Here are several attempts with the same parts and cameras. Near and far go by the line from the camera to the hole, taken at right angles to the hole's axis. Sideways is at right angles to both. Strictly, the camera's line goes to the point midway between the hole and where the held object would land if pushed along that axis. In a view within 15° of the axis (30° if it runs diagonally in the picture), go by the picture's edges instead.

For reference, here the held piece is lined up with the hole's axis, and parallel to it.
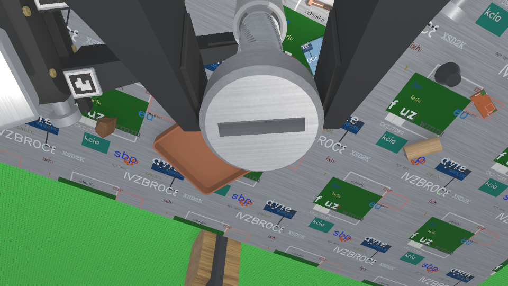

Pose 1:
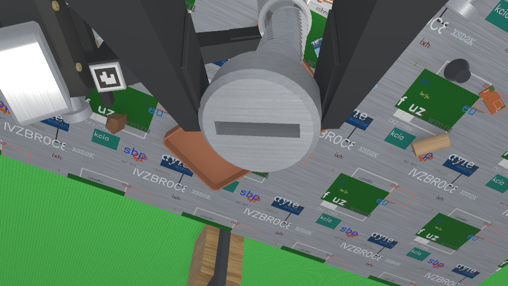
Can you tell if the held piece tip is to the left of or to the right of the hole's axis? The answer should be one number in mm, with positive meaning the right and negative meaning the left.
+1.8

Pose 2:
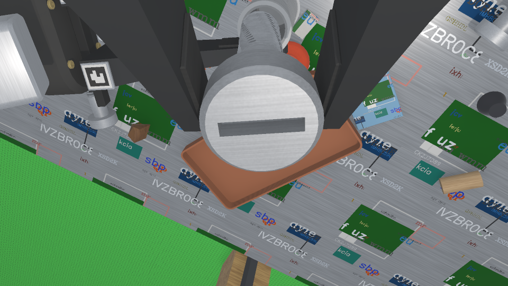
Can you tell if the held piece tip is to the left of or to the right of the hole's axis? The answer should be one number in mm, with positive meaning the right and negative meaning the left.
-1.8

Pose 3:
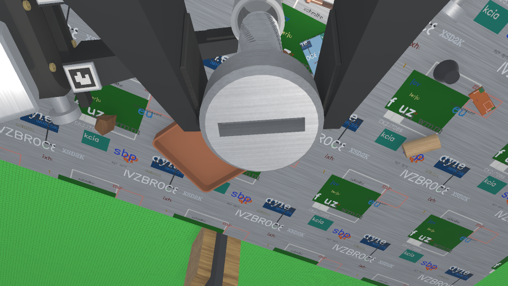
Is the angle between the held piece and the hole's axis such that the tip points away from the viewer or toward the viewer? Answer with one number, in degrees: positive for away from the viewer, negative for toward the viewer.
0
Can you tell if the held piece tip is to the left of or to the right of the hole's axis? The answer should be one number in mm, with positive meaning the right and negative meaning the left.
+0.8

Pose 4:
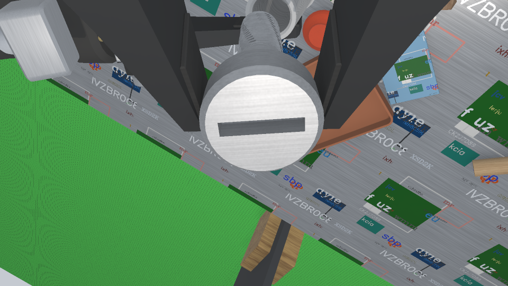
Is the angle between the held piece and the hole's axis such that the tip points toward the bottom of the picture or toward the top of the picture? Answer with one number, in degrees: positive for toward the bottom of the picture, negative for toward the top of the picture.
+3
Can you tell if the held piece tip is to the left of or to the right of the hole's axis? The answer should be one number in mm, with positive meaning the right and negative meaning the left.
-1.4

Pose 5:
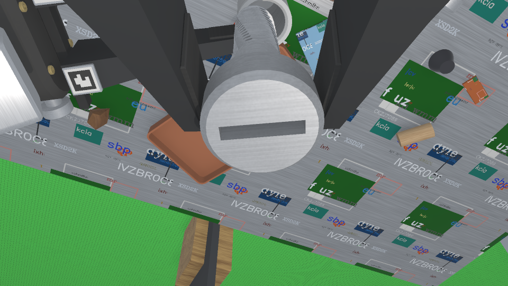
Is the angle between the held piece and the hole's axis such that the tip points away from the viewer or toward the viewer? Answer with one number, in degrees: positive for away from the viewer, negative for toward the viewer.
0
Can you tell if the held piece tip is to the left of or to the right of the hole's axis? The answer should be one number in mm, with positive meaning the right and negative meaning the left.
-5.2

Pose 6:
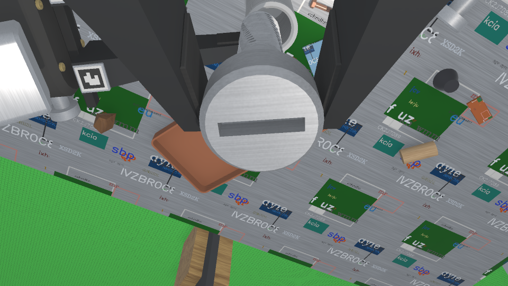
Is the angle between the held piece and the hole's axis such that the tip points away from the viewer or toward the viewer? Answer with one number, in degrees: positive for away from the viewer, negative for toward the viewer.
0
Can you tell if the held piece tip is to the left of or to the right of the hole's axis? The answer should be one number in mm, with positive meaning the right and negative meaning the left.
-5.7

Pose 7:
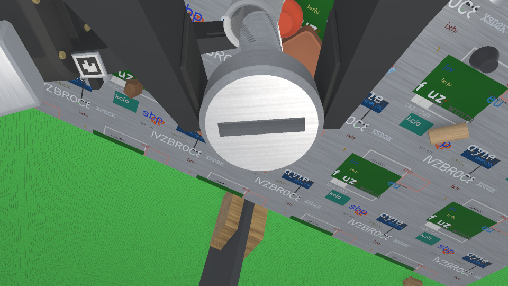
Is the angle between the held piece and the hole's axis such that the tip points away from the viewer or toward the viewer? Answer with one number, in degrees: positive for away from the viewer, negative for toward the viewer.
+9
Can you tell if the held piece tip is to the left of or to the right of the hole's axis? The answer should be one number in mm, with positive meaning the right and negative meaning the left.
+5.3
